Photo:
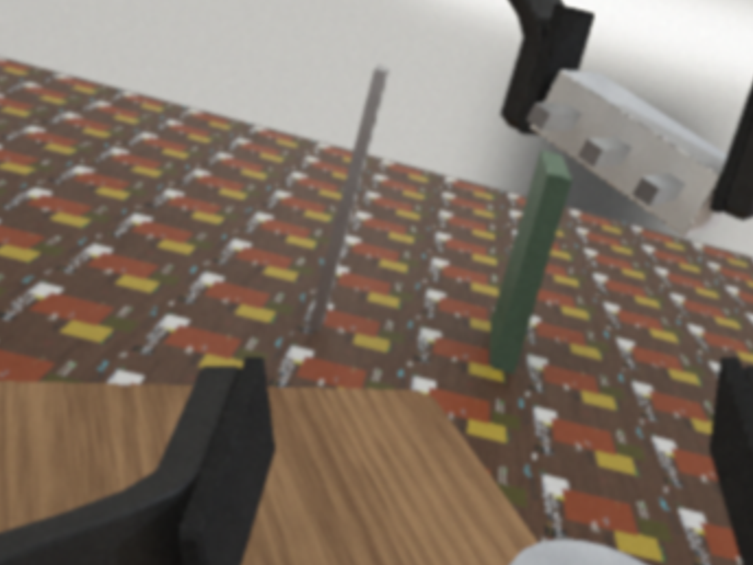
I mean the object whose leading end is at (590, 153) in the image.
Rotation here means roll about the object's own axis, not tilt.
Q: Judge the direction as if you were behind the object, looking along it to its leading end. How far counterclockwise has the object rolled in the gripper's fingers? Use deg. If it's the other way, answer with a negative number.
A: 13
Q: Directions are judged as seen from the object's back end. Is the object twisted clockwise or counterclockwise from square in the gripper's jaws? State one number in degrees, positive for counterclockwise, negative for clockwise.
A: 13
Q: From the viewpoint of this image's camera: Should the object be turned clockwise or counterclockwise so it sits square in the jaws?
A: counterclockwise
